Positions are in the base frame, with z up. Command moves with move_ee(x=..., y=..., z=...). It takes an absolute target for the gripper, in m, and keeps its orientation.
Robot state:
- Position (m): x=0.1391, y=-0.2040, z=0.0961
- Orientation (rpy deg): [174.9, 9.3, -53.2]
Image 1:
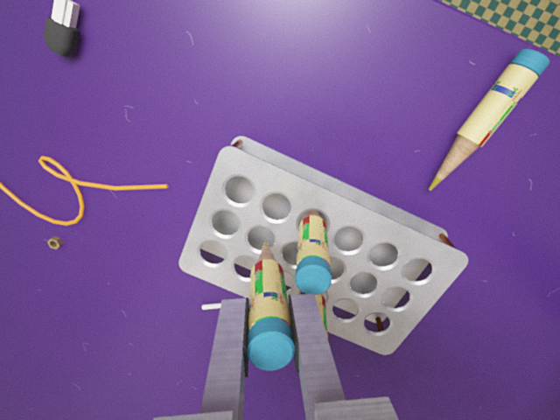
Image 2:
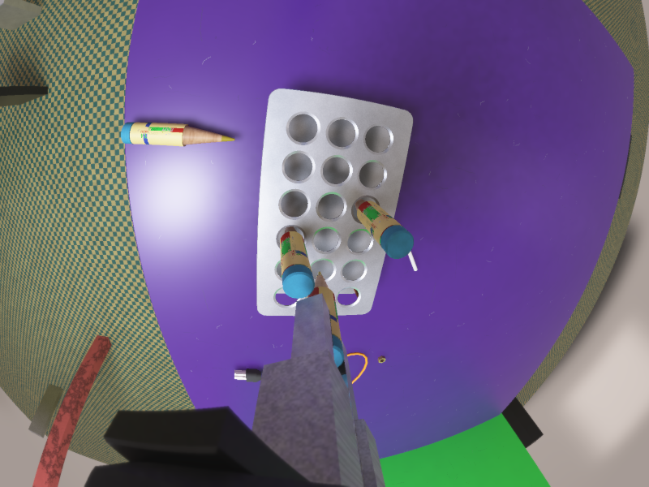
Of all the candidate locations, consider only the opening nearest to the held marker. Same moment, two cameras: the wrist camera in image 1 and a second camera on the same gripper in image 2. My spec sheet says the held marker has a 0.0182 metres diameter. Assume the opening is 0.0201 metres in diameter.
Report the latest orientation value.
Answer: [174.9, 9.3, -53.2]

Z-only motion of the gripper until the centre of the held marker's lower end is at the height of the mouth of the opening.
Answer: move_ee(x=0.1391, y=-0.2040, z=0.0879)
